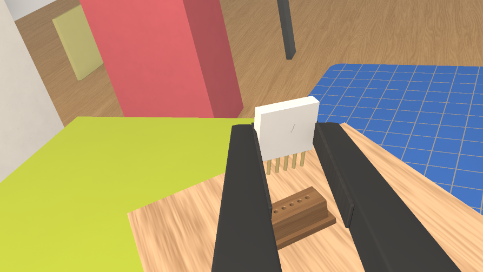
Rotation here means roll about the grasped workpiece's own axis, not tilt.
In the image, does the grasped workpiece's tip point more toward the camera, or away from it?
Away
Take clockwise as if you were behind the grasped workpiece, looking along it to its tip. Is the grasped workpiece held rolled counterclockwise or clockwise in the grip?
Counterclockwise
